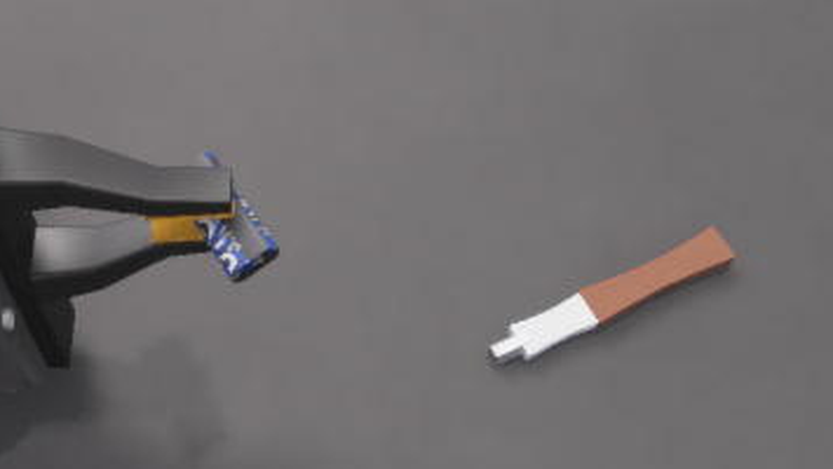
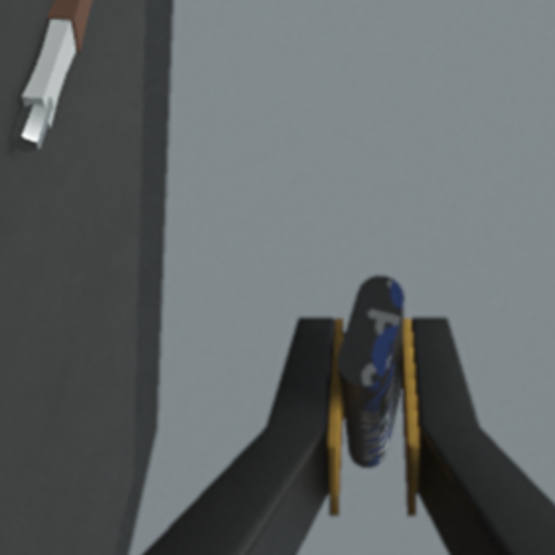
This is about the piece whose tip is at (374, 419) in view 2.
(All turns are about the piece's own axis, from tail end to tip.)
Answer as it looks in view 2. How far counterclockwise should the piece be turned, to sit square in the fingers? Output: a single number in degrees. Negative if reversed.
15

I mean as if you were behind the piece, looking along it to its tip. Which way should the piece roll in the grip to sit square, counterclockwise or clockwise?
Counterclockwise

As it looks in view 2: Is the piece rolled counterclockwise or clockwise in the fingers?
Clockwise
